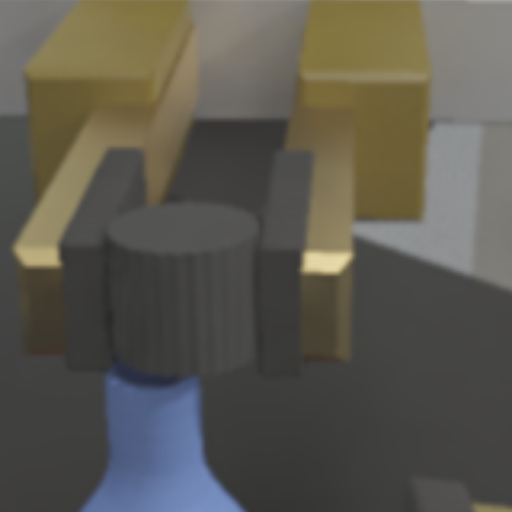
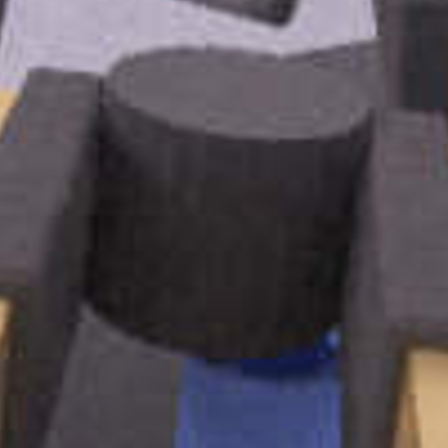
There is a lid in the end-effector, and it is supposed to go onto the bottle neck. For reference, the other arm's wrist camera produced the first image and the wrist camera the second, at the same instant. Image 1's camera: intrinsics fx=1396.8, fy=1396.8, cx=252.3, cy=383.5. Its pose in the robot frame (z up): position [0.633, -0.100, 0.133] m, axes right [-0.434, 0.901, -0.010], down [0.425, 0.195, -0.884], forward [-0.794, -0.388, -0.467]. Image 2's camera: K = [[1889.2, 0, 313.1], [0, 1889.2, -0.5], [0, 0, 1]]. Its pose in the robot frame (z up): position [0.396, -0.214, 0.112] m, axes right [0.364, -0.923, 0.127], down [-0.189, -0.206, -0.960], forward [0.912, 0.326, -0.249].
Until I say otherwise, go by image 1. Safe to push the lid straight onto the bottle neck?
Not yet. Move the lid 4 mm to the left. Then push it straight on.
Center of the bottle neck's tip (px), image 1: (151, 367)
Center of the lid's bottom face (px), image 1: (187, 345)
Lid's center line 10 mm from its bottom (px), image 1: (184, 265)
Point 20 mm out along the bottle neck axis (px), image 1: (143, 208)
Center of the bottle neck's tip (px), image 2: (271, 346)
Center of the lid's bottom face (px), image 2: (211, 297)
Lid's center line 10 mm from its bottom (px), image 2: (230, 157)
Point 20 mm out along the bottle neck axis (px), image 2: (308, 61)
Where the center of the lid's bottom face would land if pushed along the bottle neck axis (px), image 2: (206, 339)
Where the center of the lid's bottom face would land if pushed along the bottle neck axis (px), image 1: (188, 368)
